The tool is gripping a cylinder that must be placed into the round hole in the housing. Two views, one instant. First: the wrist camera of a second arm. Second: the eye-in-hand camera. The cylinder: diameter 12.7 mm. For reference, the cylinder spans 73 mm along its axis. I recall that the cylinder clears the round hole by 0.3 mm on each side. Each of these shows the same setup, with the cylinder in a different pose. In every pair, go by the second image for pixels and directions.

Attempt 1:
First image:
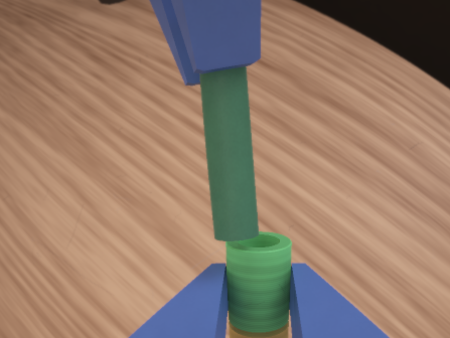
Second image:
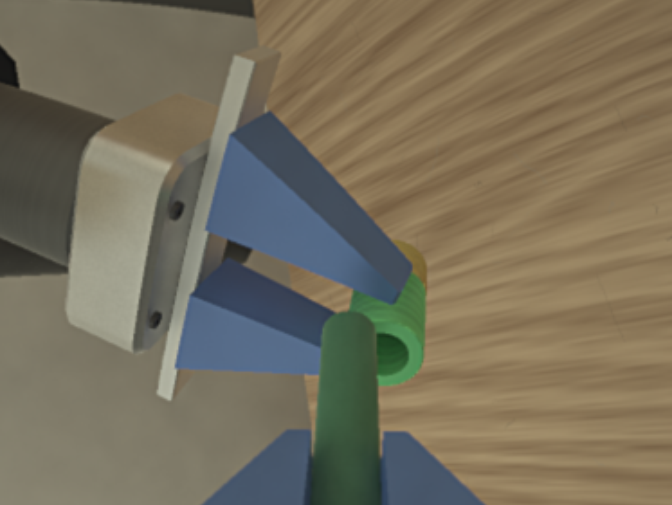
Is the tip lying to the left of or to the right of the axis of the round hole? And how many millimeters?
8.7 mm left
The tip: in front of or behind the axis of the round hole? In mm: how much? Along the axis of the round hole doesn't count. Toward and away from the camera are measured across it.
8.3 mm in front

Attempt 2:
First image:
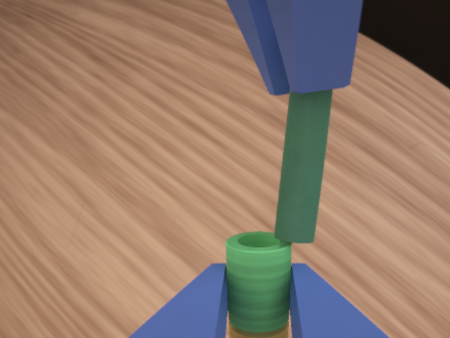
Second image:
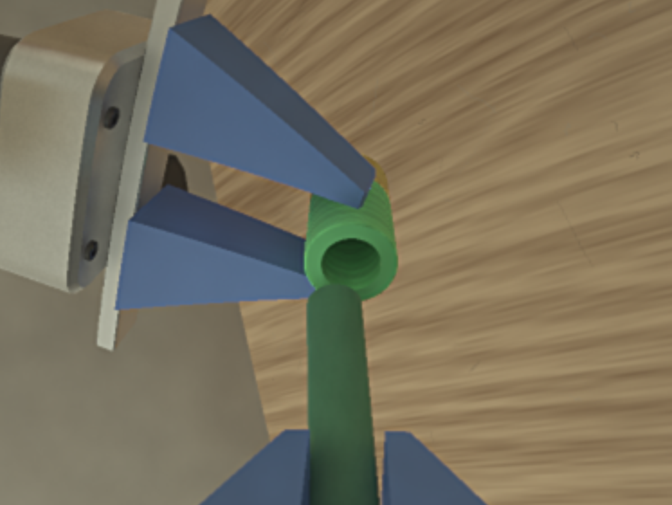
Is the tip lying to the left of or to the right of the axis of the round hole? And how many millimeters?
3.8 mm left
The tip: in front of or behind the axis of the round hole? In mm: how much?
10.3 mm behind
